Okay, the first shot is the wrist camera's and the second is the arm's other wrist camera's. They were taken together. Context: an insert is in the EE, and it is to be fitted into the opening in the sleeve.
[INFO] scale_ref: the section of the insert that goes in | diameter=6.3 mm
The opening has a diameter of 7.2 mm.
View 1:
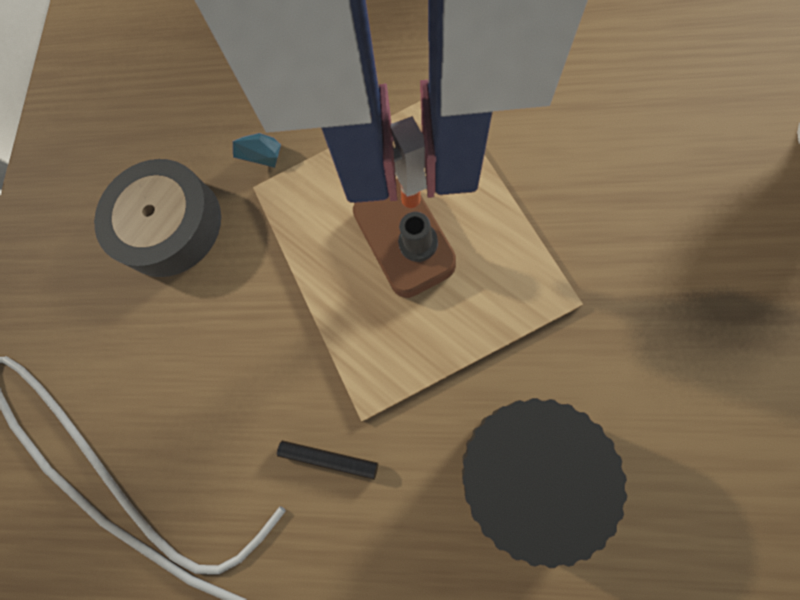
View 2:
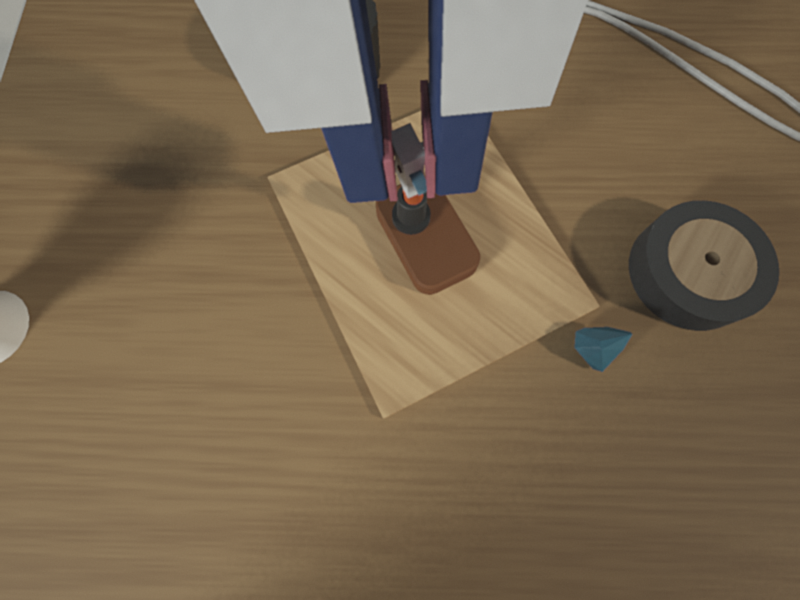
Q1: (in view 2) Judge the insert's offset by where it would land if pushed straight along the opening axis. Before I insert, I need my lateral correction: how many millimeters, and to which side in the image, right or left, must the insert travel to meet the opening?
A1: 0.6 mm, left

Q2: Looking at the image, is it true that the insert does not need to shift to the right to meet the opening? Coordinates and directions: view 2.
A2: Yes

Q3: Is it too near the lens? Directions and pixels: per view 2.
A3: Yes

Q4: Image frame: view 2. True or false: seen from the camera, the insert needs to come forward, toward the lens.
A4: False

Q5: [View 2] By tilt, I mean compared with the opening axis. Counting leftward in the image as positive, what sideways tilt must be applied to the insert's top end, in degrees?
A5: -4°

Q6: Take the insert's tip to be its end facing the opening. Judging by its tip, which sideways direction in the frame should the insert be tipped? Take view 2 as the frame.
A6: Left

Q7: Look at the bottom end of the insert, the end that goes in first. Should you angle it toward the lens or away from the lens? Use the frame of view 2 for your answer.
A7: toward

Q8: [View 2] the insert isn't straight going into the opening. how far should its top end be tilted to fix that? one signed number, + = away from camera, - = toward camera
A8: +5°

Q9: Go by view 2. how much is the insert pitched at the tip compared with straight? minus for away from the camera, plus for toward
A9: -5°
